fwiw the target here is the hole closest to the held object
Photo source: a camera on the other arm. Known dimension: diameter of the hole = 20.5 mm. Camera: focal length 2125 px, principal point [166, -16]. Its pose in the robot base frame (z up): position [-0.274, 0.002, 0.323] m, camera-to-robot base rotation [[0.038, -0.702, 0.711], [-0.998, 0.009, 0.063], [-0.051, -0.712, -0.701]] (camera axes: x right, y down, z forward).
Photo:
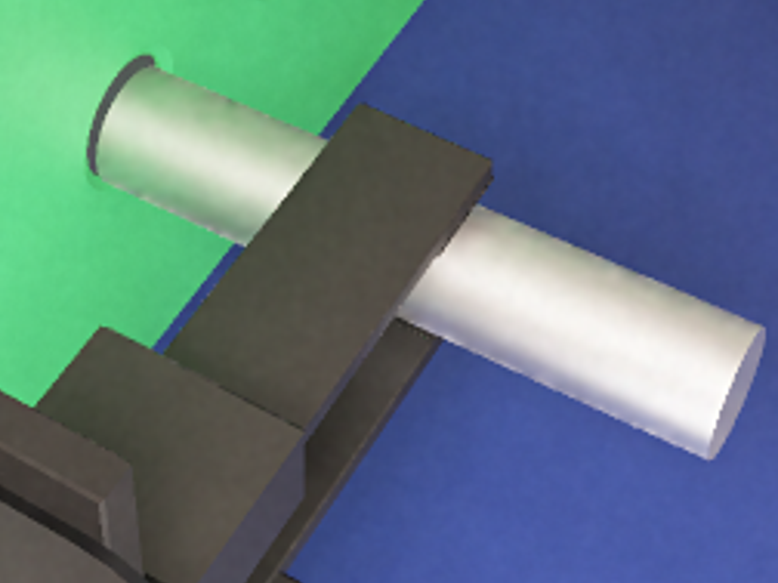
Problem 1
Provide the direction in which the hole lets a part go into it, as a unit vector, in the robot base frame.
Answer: [0.52, 0.86, 0.00]
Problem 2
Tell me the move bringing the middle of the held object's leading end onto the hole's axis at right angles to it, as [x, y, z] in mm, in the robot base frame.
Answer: [0.0, 0.0, 1.5]
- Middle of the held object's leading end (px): [131, 125]
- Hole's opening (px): [129, 117]
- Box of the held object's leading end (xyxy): [96, 66, 166, 183]
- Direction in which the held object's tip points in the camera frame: [-0.84, -0.34, 0.42]
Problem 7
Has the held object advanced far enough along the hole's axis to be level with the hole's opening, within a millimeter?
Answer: Yes
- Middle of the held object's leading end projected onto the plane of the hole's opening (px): [130, 124]
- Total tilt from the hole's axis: 1°
